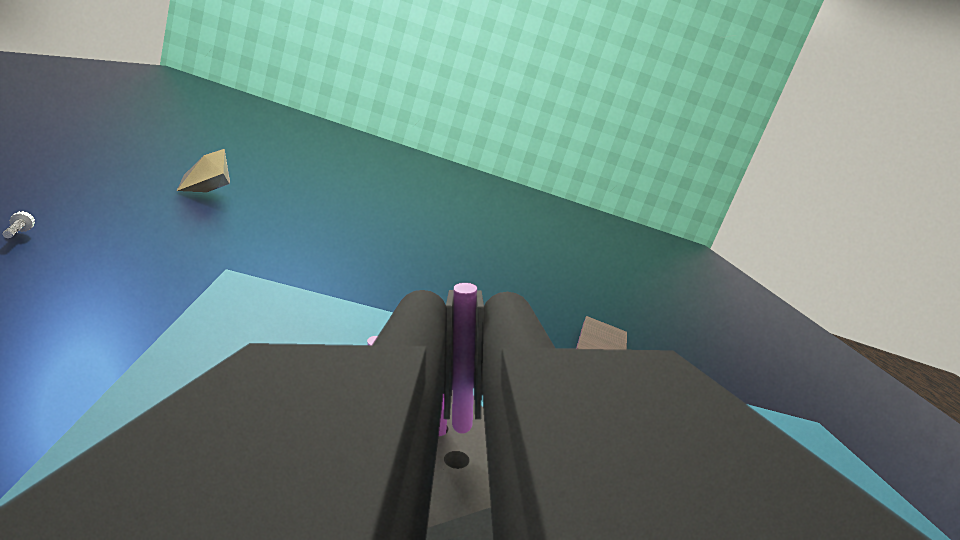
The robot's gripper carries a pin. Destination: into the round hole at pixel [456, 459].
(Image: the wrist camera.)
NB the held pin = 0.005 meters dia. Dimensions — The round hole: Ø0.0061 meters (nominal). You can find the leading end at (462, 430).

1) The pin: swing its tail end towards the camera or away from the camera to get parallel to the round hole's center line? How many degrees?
away, 1°

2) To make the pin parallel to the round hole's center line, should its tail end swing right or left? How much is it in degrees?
right, 4°

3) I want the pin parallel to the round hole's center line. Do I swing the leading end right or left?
left

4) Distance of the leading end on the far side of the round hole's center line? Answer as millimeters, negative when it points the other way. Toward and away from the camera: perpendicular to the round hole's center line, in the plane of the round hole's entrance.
+5.3

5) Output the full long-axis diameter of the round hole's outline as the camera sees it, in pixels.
26 px

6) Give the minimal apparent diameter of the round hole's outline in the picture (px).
18 px

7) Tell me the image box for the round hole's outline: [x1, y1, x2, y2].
[443, 450, 469, 468]

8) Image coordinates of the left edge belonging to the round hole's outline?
(443, 458)

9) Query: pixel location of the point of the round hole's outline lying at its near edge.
(455, 468)

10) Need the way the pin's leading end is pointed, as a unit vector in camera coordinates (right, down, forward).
[-0.04, 0.91, 0.42]

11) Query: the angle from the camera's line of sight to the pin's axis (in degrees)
50°

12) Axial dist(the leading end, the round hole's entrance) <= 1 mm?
no

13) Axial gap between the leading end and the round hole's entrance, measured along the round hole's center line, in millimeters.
4.3 mm

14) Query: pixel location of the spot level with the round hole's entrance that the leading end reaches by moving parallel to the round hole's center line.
(460, 445)

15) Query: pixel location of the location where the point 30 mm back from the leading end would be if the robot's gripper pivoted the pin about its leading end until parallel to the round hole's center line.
(474, 322)
